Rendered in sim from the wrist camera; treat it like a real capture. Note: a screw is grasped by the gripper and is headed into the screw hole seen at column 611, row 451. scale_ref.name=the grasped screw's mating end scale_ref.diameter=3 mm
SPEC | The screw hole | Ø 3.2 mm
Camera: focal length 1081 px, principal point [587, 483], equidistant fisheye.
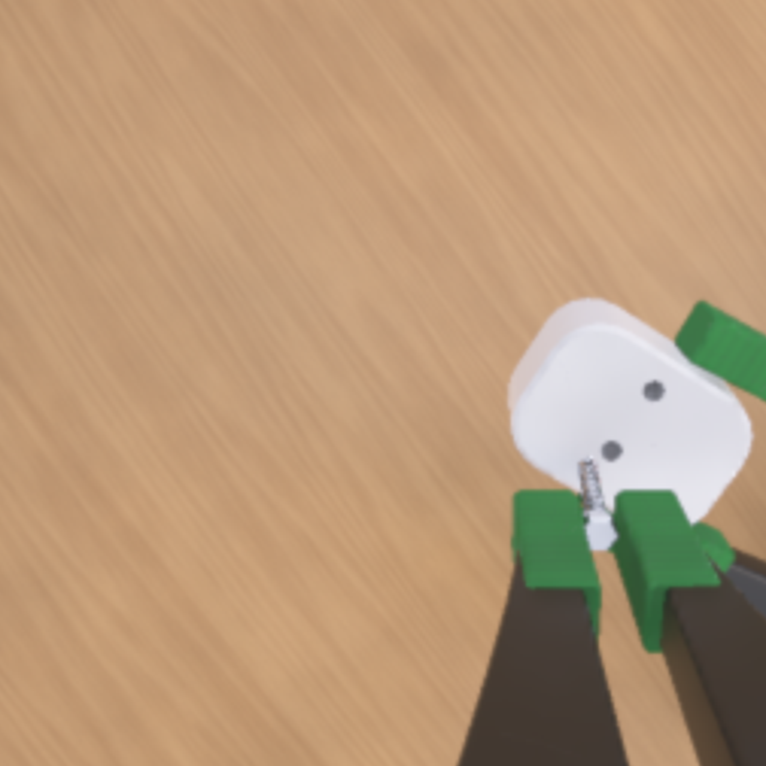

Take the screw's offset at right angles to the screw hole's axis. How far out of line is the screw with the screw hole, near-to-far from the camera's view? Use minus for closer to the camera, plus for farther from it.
+1.0 mm

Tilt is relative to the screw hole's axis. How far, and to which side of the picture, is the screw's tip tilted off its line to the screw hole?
2° to the right

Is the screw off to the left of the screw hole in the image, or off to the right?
It's off to the left.

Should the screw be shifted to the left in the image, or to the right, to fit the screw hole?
It should be shifted to the right.
